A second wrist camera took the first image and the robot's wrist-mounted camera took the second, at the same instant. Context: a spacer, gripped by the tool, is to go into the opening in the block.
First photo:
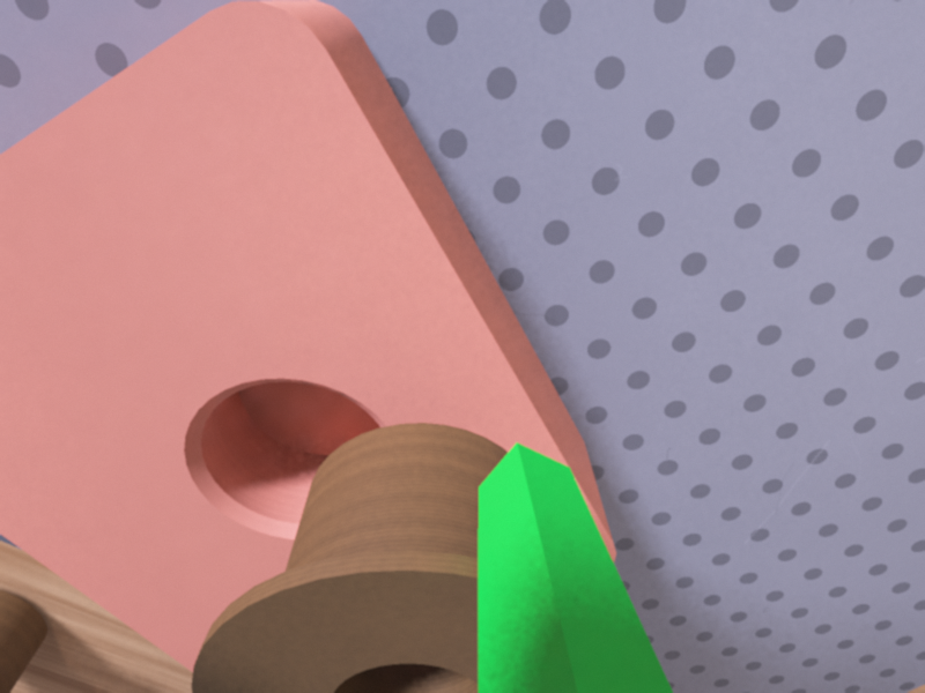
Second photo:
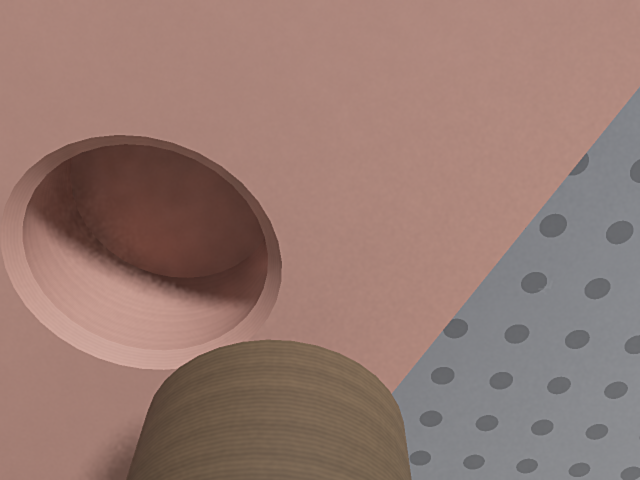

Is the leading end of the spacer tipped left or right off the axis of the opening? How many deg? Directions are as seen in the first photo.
0°
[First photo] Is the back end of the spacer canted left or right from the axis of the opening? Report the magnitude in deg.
0°
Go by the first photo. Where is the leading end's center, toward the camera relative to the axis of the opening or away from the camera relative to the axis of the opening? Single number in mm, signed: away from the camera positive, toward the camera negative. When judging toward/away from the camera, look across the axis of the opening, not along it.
-12
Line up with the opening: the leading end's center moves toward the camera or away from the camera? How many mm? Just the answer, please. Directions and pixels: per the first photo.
Away, 12 mm
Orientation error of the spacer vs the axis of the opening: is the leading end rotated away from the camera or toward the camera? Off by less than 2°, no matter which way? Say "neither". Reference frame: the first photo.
neither
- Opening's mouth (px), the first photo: (295, 467)
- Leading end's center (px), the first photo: (423, 511)
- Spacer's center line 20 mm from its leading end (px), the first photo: (414, 648)
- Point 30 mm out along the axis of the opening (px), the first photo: (238, 633)
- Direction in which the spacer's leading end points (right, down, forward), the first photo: [-0.01, -0.51, 0.86]
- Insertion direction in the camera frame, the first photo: [-0.01, -0.51, 0.86]
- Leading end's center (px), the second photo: (276, 440)
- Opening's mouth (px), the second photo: (143, 264)
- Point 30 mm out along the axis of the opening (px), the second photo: (68, 438)
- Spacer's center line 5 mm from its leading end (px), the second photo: (273, 473)
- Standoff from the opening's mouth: 16 mm
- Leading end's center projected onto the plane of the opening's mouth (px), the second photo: (283, 353)
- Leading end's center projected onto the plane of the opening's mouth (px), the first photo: (427, 436)
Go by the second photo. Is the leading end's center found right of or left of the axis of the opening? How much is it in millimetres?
Right, 21 mm
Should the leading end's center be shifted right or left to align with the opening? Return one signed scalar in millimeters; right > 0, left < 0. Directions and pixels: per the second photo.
-21
